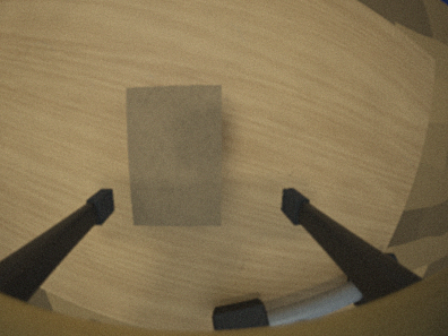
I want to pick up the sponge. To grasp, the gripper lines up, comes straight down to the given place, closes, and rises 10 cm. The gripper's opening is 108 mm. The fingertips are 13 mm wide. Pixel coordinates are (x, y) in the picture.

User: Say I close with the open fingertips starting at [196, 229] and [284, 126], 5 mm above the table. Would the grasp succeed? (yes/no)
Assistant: no
